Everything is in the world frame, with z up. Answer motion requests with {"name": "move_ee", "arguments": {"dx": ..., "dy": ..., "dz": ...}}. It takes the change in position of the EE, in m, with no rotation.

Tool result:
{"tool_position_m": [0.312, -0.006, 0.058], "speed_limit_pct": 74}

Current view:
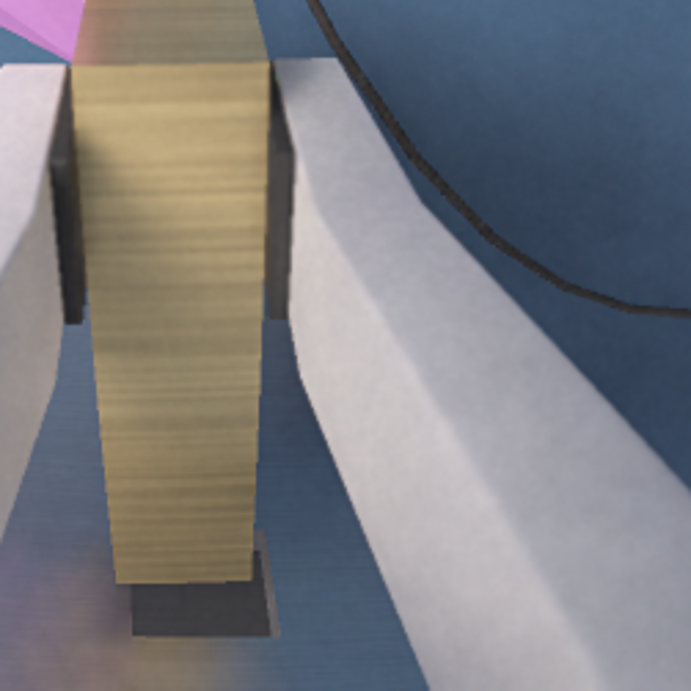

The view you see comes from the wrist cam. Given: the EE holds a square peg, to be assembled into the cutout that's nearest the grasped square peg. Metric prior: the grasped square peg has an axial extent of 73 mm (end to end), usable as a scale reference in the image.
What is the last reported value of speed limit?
74%

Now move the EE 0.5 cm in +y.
{"name": "move_ee", "arguments": {"dx": 0.000, "dy": 0.005, "dz": 0.000}}
